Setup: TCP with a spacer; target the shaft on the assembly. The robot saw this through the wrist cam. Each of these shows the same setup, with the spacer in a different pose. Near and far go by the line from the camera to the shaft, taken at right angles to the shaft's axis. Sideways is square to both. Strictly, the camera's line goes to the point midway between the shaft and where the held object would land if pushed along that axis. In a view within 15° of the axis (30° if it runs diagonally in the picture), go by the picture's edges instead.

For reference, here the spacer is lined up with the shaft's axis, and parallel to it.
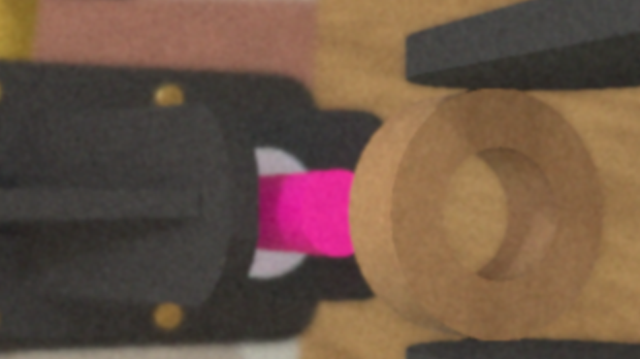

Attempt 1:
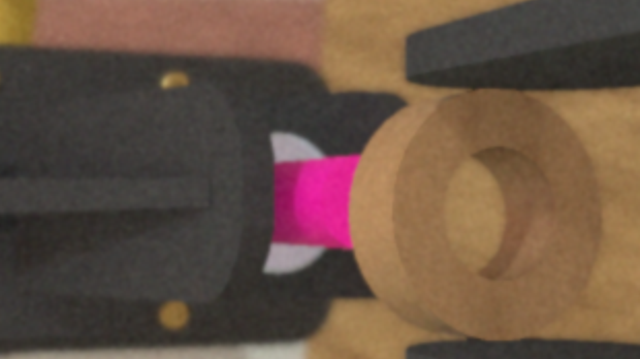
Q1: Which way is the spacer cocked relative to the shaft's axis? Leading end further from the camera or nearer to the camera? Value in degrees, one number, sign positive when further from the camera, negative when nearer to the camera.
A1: -1
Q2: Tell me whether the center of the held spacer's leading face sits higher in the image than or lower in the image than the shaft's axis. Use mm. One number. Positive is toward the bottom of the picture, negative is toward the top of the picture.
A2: +1.3
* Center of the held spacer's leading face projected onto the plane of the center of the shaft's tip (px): [394, 214]
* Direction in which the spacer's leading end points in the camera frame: [-0.40, 0.06, 0.92]

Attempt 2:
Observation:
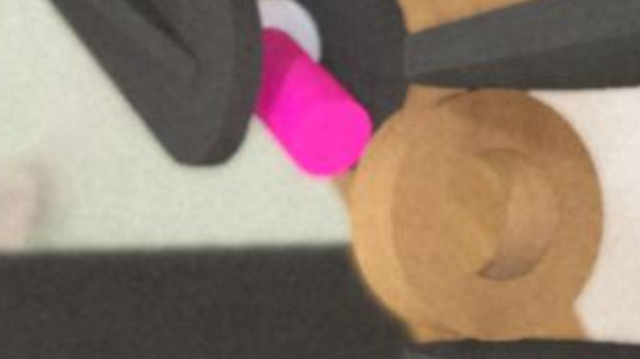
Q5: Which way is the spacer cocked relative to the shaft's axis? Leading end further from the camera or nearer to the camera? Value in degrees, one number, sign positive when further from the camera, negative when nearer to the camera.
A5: +22
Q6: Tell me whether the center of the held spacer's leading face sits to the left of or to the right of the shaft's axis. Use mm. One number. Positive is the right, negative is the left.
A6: +3.8
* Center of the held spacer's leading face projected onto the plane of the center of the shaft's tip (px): [350, 107]
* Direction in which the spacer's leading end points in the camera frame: [-0.38, 0.04, 0.93]

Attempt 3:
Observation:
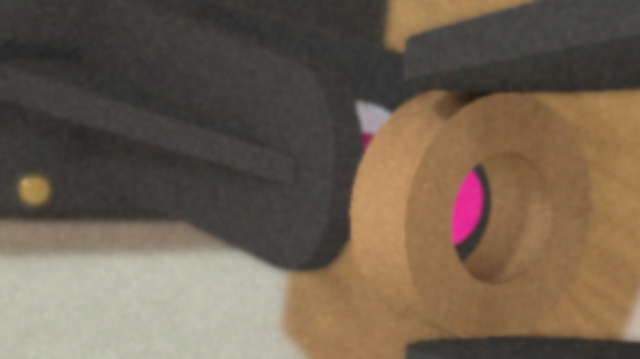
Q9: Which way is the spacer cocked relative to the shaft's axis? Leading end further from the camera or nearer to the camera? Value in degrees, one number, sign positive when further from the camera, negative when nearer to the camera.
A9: -7
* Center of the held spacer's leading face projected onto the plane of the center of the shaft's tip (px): [376, 180]
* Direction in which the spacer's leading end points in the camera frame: [-0.52, -0.09, 0.85]

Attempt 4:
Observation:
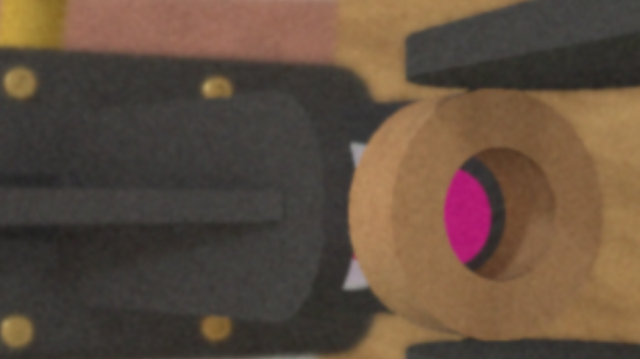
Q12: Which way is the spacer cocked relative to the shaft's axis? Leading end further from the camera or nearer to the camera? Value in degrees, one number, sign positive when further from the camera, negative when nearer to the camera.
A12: 0
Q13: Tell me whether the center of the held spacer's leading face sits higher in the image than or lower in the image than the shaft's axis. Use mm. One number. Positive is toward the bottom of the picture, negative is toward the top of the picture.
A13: -0.3
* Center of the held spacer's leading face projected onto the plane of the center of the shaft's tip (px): [440, 213]
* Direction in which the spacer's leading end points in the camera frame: [-0.38, 0.04, 0.92]

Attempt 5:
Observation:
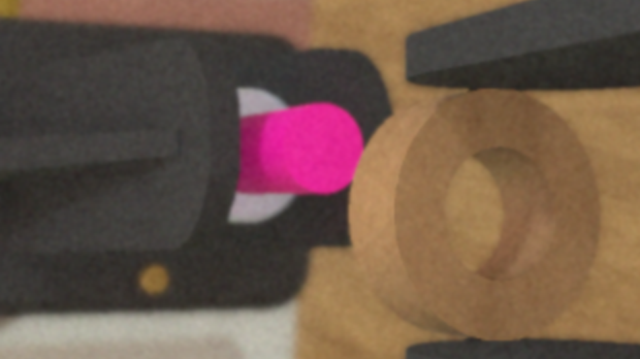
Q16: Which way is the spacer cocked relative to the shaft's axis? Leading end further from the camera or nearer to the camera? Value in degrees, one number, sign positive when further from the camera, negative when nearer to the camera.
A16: -2
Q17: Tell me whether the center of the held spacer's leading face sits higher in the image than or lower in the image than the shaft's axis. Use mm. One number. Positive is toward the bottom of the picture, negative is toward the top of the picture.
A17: +7.1
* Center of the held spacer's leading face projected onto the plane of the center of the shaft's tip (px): [359, 214]
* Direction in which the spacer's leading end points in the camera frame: [-0.42, 0.05, 0.91]

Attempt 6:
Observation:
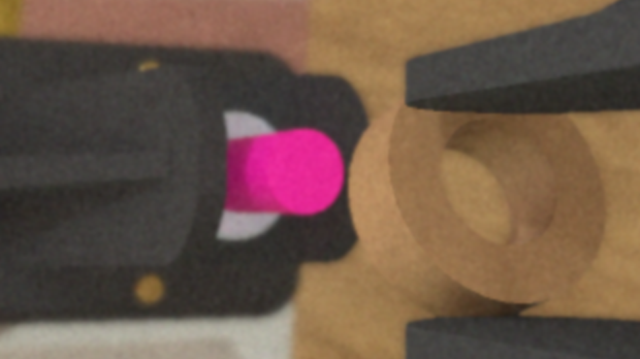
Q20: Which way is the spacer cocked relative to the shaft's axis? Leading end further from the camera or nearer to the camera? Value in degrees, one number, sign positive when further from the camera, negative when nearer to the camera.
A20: -1
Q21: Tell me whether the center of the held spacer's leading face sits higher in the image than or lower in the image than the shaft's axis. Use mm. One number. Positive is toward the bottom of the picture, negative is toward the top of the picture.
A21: +4.3
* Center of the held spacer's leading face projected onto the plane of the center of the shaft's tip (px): [324, 209]
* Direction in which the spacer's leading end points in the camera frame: [-0.36, 0.36, 0.86]

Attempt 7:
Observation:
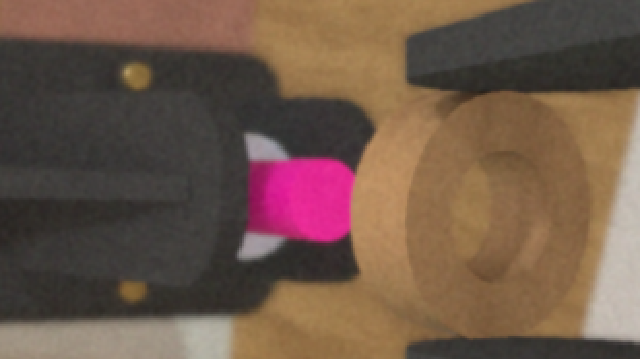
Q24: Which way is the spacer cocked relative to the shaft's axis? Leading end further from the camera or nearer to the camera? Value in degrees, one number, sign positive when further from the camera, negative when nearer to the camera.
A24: -6
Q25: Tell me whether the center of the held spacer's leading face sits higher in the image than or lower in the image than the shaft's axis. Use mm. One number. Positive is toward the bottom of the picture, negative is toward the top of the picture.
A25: +0.3
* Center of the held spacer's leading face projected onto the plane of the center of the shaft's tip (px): [294, 201]
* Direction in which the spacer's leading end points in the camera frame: [-0.52, -0.05, 0.85]
